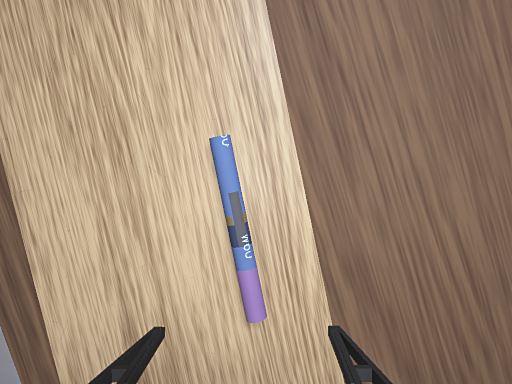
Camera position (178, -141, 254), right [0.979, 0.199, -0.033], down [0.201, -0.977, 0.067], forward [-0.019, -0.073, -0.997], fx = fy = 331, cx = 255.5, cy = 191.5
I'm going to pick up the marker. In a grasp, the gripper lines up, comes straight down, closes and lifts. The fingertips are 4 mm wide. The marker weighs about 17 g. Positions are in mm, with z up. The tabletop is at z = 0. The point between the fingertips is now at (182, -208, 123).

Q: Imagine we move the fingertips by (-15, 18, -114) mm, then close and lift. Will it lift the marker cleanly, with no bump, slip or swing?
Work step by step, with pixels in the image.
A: Open fingertips: (196, 231) and (284, 229)
Their height above the table: 9 mm
Way in: clear.
The fingers overlap it by 8 mm from their tips.
Width at the pads: 16 mm
Once gripped, the pads press on it about 10° from head-on.
Weight: about 17 g
Center of mass: (238, 229), 0 mm horizontally from the middle of where it's gripped
The pads can hold that.
Answer: Yes.

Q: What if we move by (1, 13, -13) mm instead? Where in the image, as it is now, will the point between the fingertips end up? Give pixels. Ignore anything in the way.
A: (256, 290)

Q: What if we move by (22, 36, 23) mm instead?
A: (327, 276)

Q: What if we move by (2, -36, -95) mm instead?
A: (247, 314)

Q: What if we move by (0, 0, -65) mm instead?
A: (252, 278)
